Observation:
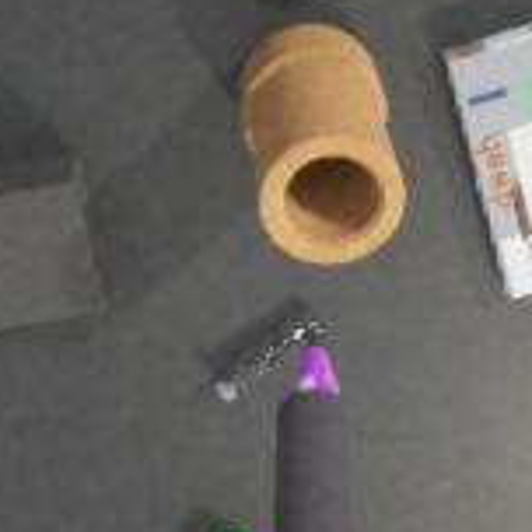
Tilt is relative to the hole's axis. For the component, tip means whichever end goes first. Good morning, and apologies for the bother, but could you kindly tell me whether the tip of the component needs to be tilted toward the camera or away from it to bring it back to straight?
Away
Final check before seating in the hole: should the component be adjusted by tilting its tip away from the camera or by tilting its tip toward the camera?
It should be adjusted by tilting its tip 6.0° away from the camera.
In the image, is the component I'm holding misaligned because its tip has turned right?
Yes
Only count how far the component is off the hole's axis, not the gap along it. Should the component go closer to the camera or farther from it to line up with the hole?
Closer
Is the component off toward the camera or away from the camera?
away from the camera
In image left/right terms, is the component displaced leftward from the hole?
Yes
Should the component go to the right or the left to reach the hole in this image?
The right
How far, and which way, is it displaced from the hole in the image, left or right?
7.6 mm left
